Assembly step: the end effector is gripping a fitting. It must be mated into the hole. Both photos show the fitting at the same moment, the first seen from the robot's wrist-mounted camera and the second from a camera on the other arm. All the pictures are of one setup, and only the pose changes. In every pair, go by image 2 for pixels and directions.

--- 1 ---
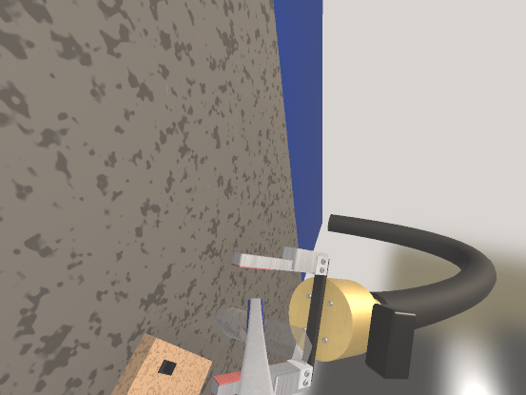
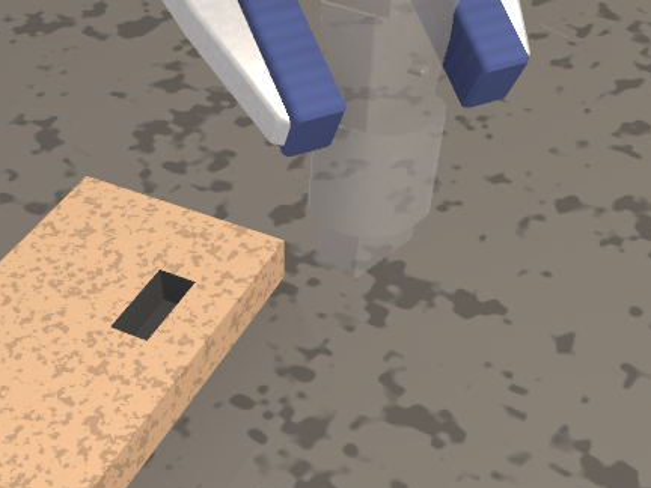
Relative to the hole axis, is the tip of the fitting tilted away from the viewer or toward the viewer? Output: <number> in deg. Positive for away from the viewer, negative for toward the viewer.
-11

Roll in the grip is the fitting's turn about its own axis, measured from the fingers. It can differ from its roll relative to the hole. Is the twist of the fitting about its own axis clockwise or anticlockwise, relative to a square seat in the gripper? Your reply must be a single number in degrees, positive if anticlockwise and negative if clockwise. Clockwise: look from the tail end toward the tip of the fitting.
29

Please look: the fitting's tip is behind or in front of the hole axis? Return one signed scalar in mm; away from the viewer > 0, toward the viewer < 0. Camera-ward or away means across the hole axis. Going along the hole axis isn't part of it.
-13.7
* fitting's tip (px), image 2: x=363, y=251
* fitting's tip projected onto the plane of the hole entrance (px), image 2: x=356, y=357
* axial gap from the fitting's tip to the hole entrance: 20.6 mm

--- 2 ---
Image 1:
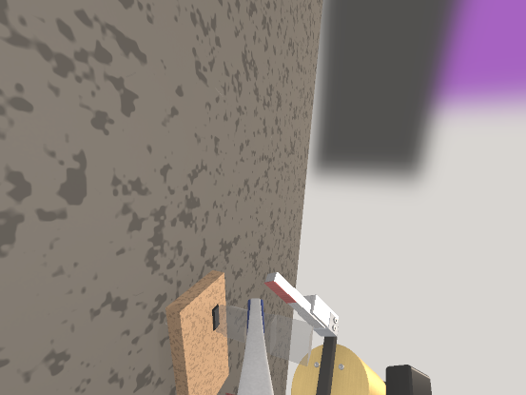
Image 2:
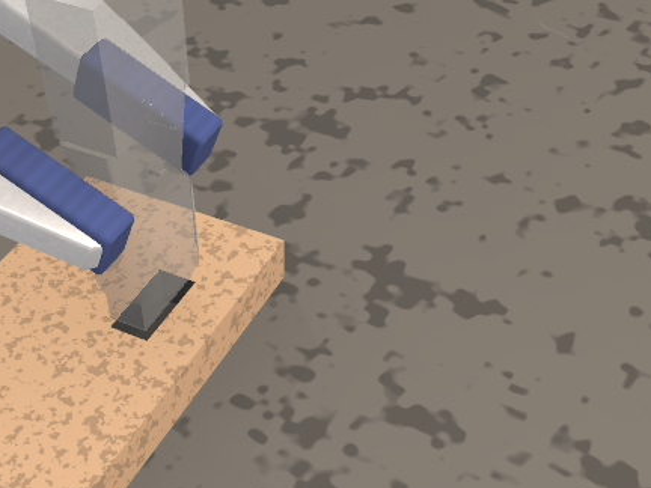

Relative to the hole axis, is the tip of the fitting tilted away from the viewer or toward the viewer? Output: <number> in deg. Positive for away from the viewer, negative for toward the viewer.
0

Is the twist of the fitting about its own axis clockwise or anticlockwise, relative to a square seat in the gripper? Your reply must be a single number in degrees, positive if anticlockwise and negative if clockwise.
0

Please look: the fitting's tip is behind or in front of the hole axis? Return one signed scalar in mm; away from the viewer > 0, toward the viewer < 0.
0.0
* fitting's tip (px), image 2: x=152, y=297
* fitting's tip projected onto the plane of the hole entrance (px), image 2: x=153, y=304
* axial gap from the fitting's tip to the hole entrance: 1.4 mm

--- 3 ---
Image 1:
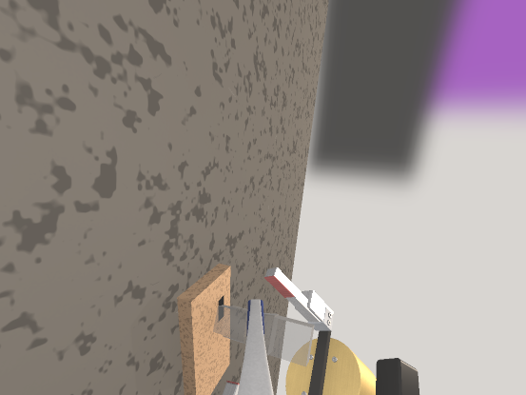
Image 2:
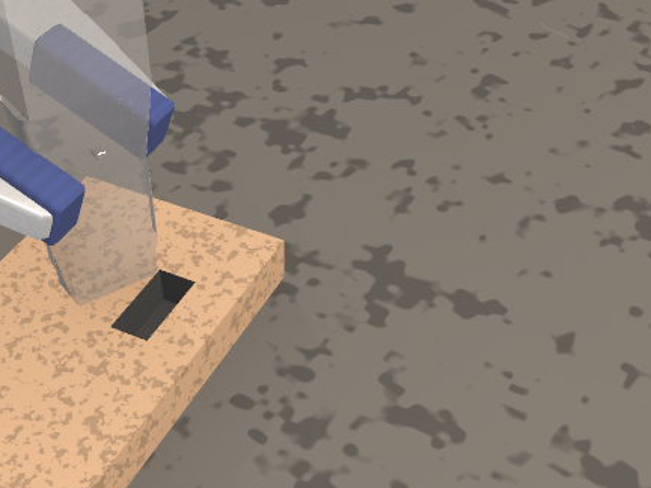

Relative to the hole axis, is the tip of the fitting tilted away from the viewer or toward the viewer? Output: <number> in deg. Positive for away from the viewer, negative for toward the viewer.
-2

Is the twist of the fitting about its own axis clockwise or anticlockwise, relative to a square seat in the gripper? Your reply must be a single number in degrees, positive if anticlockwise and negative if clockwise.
-28

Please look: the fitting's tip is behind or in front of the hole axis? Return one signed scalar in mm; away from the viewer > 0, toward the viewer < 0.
4.6
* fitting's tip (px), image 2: x=109, y=279
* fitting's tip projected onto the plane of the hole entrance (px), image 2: x=111, y=290
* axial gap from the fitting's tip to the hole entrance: 2.3 mm

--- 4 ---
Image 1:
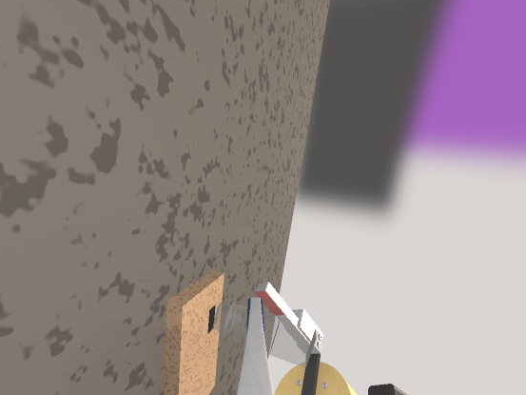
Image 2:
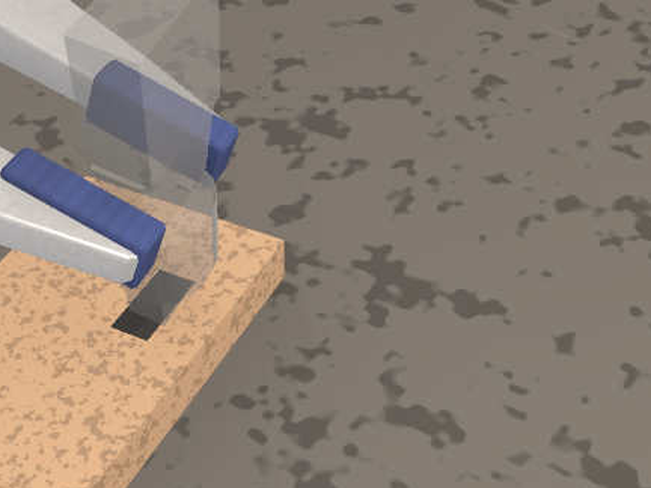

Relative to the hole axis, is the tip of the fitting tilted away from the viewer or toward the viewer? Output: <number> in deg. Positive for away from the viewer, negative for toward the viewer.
11

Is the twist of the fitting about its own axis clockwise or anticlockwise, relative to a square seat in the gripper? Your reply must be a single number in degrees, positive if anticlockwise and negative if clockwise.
-5

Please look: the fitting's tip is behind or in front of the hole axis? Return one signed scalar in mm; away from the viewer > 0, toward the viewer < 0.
1.2
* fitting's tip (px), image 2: x=169, y=286
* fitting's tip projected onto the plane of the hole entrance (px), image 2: x=170, y=296
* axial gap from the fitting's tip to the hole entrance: 2.1 mm

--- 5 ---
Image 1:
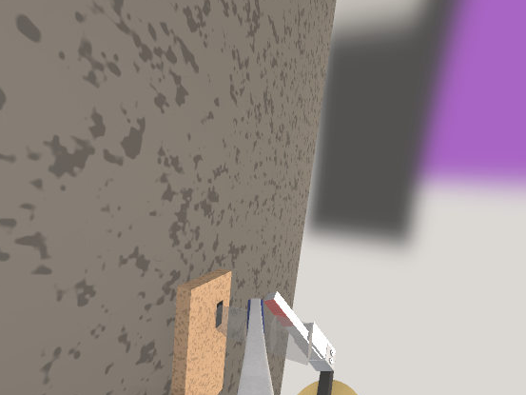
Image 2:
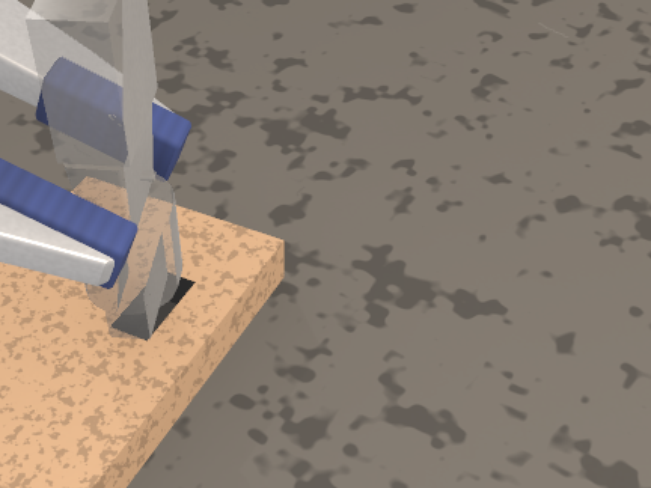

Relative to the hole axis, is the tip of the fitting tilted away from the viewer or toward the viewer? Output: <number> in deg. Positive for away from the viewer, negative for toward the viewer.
0

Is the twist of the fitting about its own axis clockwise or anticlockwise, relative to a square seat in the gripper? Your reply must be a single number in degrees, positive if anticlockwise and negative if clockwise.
7

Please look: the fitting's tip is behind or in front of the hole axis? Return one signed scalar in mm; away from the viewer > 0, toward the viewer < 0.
-0.5
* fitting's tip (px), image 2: x=140, y=307
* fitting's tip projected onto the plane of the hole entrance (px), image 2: x=140, y=308
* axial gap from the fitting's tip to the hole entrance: 0.1 mm

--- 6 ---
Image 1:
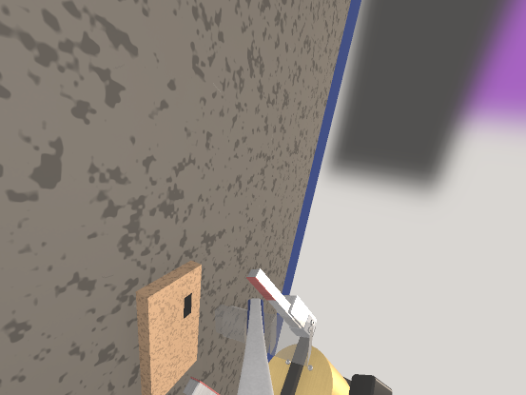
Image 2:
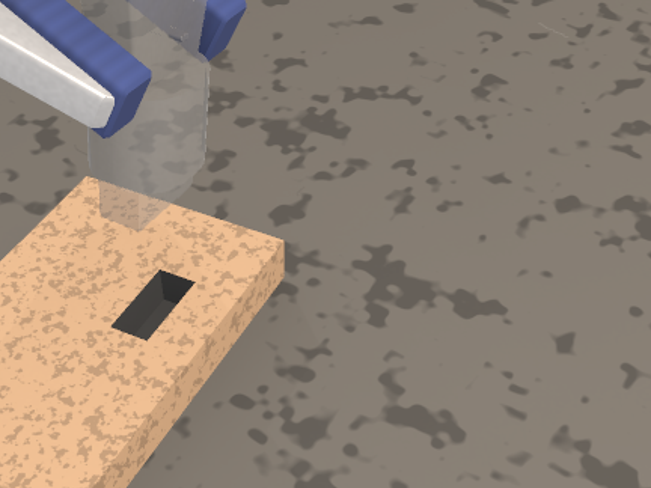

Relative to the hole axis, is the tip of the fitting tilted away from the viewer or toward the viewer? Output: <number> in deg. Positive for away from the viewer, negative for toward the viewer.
-4

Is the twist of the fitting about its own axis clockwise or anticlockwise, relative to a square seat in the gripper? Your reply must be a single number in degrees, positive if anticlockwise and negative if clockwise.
-1

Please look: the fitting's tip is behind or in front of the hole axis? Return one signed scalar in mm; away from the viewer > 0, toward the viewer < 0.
-1.0
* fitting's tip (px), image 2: x=147, y=201
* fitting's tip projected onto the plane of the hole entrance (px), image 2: x=162, y=307
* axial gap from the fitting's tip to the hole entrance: 20.4 mm
